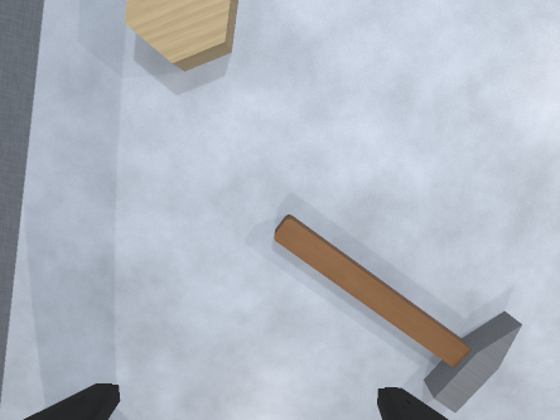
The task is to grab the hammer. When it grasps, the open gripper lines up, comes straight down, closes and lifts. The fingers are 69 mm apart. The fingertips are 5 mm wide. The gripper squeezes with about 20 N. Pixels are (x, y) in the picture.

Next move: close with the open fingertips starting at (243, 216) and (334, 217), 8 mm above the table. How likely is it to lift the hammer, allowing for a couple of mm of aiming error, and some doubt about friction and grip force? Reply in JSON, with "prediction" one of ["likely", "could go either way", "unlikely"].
{"prediction": "unlikely"}
